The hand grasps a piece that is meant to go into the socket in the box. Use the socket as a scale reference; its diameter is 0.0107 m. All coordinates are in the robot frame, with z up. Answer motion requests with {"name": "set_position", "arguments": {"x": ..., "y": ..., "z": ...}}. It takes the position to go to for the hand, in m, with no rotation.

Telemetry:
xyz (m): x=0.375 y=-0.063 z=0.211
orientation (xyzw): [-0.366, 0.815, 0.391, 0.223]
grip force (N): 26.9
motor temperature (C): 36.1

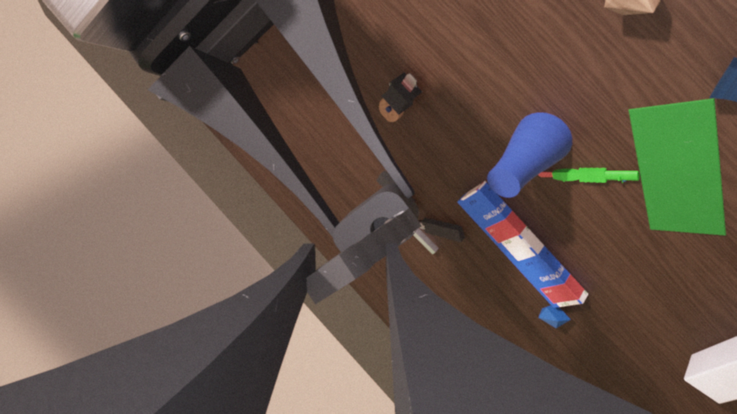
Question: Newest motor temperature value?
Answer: 36.1 C
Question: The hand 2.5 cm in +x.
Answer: {"name": "set_position", "arguments": {"x": 0.400, "y": -0.063, "z": 0.211}}
